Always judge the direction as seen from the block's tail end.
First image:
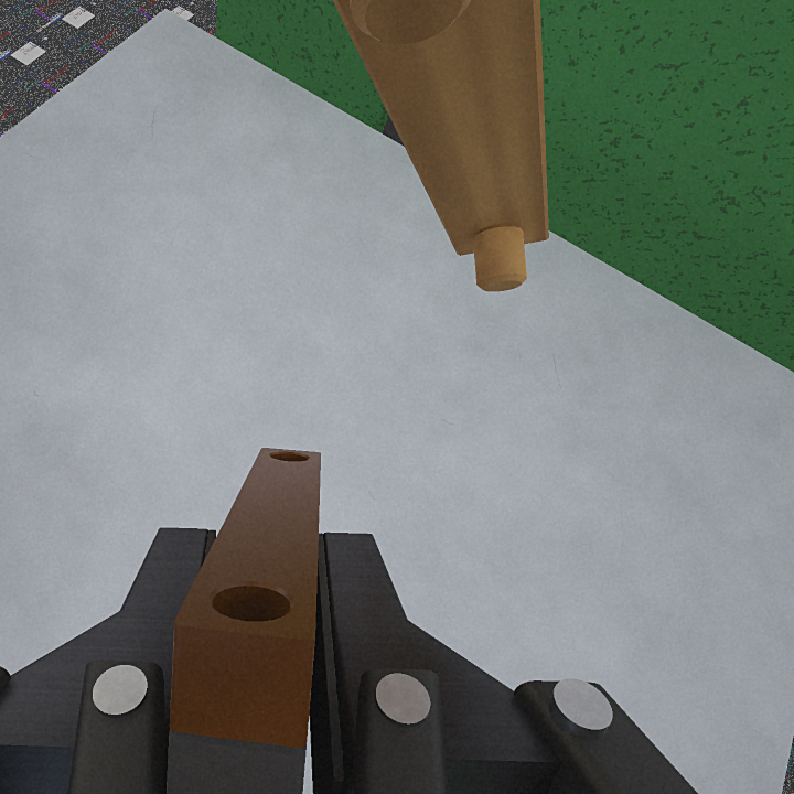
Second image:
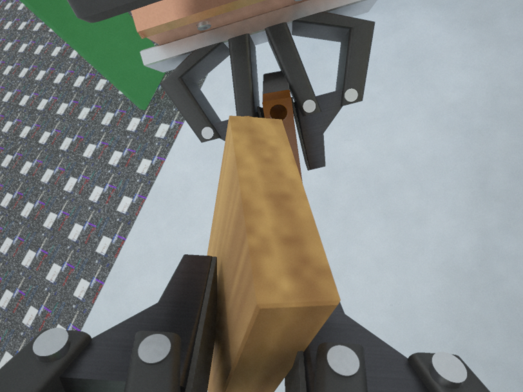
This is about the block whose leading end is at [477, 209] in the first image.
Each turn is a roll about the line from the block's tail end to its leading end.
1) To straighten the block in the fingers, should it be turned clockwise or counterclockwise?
Counterclockwise
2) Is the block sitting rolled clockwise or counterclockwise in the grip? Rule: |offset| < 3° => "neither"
Clockwise
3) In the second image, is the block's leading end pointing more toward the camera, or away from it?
Away
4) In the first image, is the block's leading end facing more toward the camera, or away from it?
Toward
